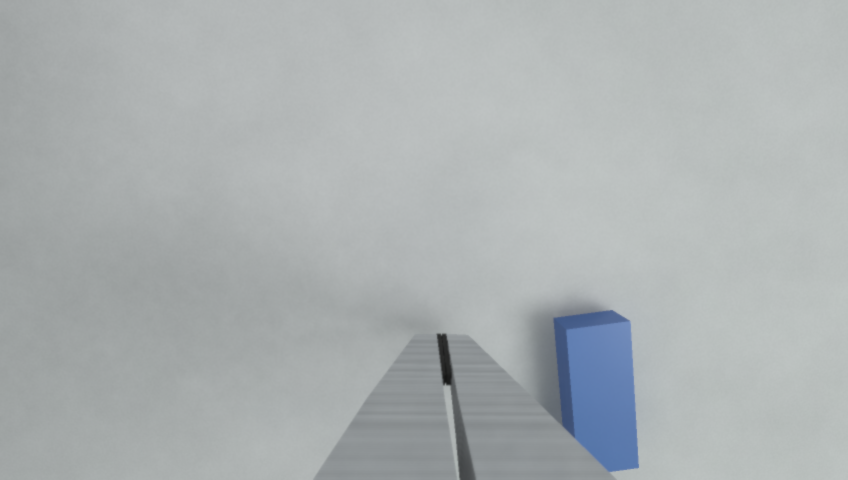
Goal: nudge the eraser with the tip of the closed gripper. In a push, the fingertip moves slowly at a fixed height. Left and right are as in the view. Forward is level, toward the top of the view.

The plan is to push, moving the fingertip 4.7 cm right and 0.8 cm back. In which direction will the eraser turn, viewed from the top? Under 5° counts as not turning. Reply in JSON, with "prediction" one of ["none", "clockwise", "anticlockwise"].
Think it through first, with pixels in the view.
The push goes from [441, 338] to [583, 359].
In the view, it goes mostly right.
The center of mass is at [595, 391].
The push's line passes above the center of mass.
Pushing right, above the center of mass, turns it clockwise.
Answer: {"prediction": "clockwise"}
